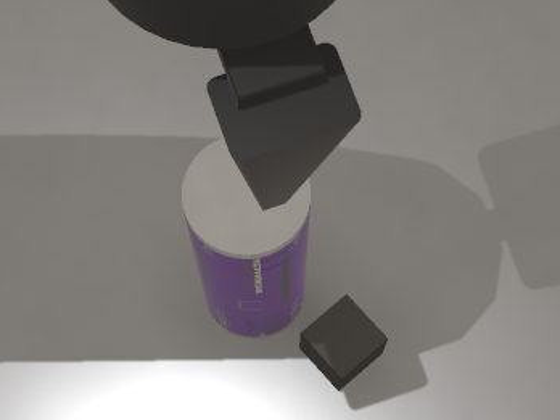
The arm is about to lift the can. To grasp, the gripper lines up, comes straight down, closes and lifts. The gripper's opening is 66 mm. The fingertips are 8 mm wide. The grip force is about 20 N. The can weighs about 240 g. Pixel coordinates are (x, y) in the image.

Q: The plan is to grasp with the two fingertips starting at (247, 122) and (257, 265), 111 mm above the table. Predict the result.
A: A finger hits the can on the way in.
